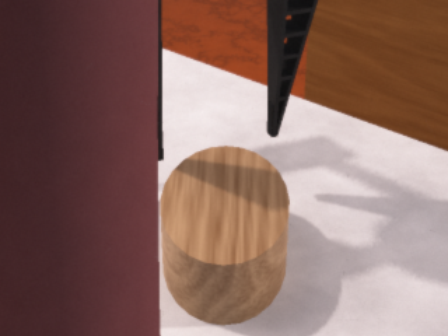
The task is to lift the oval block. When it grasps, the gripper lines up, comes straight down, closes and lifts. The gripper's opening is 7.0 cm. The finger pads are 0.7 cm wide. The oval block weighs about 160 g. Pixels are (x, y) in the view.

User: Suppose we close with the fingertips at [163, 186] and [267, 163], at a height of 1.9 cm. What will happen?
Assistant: It slips out as the fingers close.
